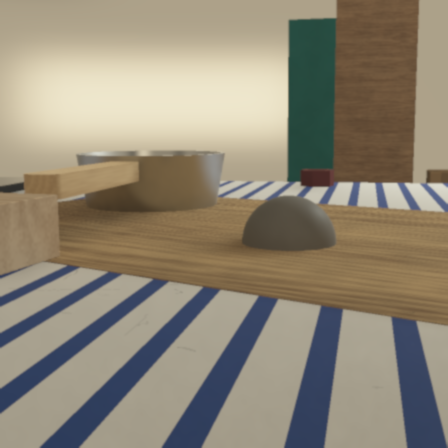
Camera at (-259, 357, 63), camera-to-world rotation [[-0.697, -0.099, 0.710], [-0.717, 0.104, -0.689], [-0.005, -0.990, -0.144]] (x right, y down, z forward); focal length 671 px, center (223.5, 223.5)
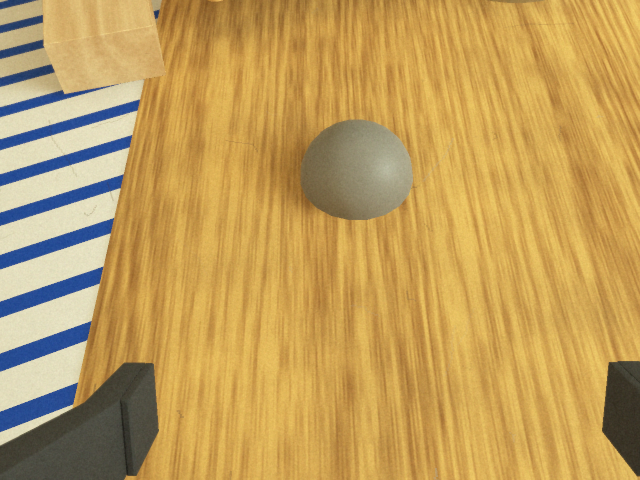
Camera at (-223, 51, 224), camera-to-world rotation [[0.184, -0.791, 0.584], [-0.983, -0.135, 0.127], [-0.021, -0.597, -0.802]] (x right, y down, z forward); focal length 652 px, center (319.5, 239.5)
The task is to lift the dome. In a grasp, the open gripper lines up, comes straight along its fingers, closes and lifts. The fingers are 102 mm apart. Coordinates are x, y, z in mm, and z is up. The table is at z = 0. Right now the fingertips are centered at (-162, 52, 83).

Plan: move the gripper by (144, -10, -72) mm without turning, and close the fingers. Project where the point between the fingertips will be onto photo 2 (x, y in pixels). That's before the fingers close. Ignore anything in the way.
(436, 163)

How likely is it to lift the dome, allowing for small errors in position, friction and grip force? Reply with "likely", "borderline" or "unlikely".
unlikely

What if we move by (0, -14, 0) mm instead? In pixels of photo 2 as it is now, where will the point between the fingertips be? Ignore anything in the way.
(442, 407)

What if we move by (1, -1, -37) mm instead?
(376, 447)
